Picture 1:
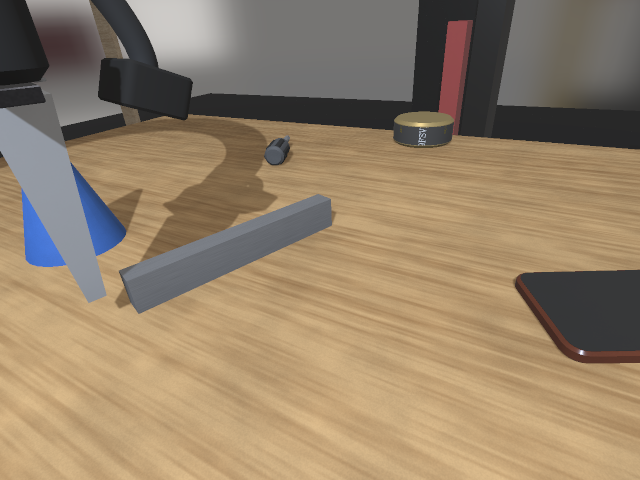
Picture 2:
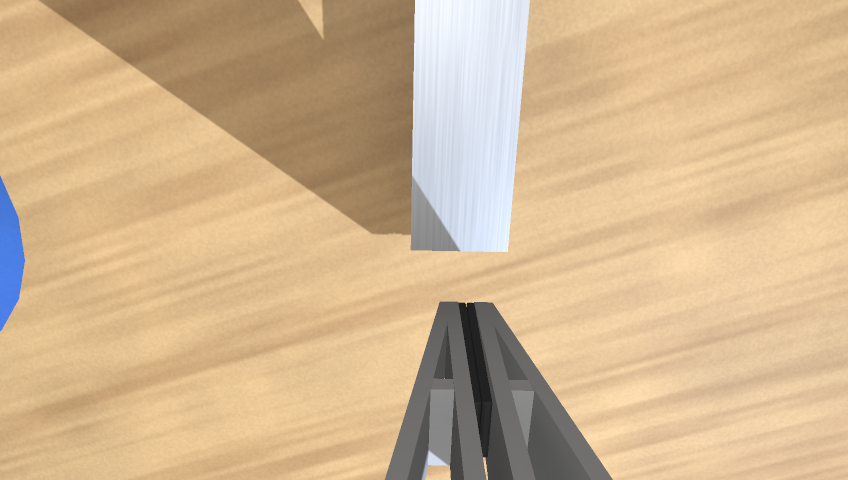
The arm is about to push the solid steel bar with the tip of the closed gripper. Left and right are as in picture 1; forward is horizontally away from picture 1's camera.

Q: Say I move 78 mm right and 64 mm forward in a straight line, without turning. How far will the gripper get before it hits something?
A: About 13 mm
